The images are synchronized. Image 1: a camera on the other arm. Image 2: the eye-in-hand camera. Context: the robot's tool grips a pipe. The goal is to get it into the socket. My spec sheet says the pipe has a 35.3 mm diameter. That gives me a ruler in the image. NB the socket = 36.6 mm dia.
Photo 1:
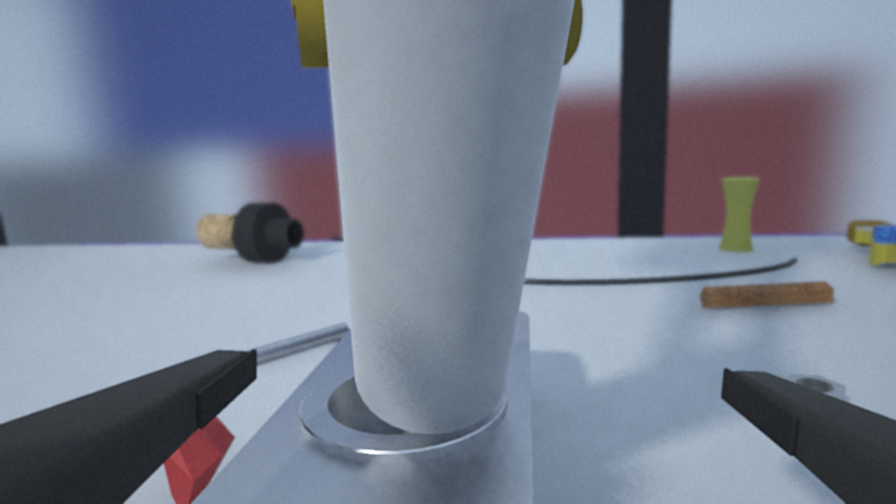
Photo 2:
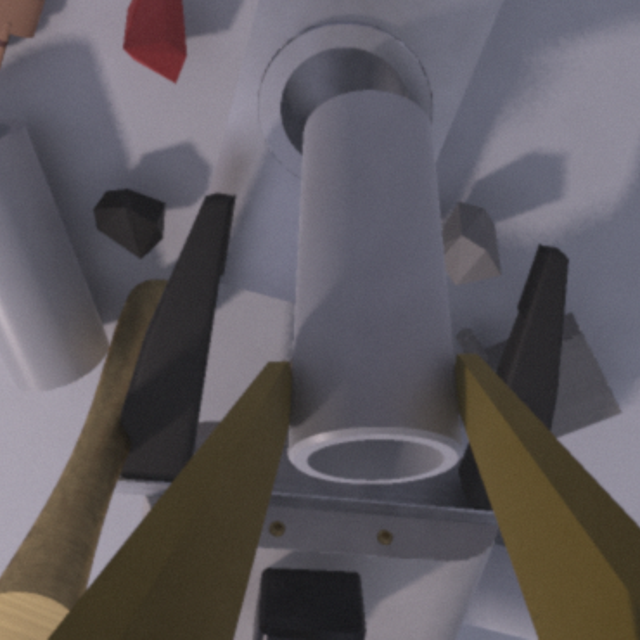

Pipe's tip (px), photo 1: [431, 368]
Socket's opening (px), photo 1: [404, 394]
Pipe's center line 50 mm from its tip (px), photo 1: [440, 181]
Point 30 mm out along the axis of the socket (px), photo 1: [396, 274]
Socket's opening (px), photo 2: [345, 112]
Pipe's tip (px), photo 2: [368, 137]
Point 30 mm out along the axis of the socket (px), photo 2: [343, 152]
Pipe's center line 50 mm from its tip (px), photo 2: [371, 296]
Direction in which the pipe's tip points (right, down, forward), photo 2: [-0.01, -0.82, 0.58]
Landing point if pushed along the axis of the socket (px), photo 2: [367, 127]
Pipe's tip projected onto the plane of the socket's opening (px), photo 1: [433, 399]
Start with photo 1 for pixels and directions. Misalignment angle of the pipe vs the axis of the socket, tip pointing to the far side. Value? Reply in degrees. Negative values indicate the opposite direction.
26
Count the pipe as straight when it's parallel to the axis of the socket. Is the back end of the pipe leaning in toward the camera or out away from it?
toward
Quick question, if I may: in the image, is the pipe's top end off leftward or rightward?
It is off 3° rightward.
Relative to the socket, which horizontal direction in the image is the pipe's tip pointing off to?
Left
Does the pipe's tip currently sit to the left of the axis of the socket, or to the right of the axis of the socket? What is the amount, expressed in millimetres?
Right, 6.8 mm
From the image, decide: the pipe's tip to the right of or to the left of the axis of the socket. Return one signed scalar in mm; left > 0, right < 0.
-6.8
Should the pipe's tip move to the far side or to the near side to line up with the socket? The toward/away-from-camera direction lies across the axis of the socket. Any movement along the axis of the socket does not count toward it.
Far side
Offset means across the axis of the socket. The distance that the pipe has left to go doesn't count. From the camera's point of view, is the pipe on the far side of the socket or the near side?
The near side
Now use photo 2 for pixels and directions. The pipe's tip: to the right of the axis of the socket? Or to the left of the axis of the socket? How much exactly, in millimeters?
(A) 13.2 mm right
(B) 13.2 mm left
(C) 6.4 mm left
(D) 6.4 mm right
D
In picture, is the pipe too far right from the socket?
Yes
